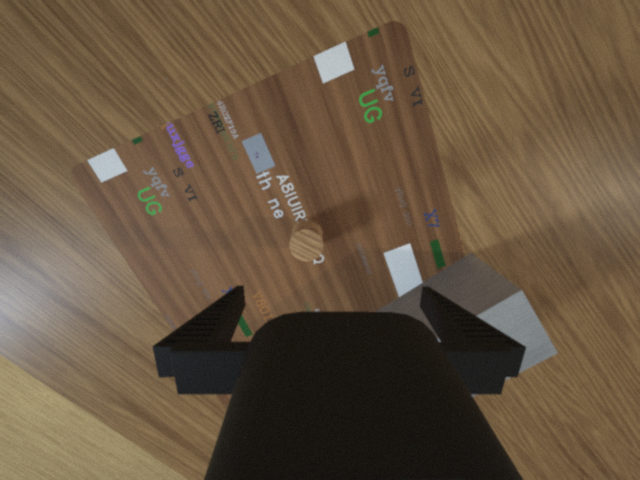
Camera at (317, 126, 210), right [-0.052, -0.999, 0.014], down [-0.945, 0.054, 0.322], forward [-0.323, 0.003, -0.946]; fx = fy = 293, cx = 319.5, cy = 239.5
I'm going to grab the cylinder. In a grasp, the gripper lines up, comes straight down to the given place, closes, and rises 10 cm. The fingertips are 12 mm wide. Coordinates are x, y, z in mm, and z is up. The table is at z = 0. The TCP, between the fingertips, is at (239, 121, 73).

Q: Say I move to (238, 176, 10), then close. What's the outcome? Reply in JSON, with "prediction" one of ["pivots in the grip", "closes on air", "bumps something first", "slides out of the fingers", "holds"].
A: {"prediction": "bumps something first"}

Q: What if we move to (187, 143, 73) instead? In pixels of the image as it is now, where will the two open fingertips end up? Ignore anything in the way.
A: (219, 375) and (378, 375)

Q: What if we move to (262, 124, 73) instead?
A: (231, 254) and (417, 255)

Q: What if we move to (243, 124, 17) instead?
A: (257, 249) and (389, 250)

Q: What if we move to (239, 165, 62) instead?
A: (170, 289) and (335, 290)

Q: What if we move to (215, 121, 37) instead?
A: (261, 299) and (400, 300)

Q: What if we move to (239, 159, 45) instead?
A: (193, 275) and (344, 276)
